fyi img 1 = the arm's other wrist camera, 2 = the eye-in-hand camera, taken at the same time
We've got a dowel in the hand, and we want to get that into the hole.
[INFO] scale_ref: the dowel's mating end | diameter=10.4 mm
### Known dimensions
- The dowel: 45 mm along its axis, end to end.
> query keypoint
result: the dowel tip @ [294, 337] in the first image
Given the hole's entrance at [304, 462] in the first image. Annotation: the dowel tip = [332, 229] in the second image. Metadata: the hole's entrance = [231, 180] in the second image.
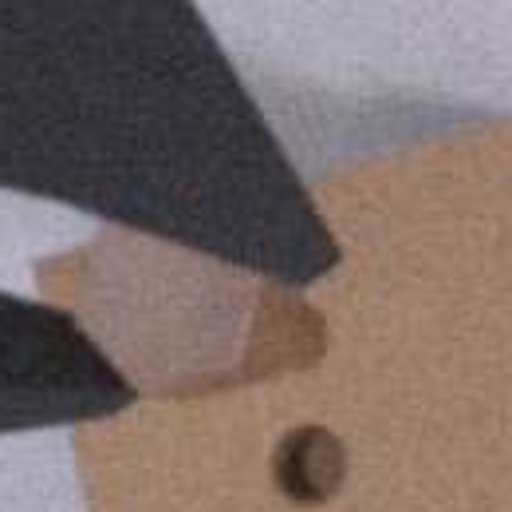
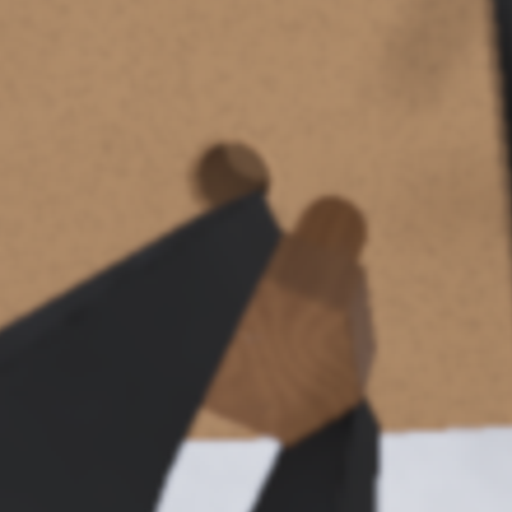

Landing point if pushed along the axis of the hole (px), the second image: [343, 208]
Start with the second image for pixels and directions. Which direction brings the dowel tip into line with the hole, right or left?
Left
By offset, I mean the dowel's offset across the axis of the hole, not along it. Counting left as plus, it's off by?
-17.2 mm
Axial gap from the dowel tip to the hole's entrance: 9.9 mm
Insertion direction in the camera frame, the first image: [0.18, 0.02, 0.98]
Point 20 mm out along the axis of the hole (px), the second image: [198, 222]
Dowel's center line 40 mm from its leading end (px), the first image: [185, 300]
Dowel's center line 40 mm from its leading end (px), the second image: [280, 344]
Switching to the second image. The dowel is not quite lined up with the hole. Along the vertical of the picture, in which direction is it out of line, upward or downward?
Downward
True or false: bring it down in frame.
False
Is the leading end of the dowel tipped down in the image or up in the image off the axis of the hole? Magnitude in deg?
0°
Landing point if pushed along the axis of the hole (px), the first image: [314, 343]
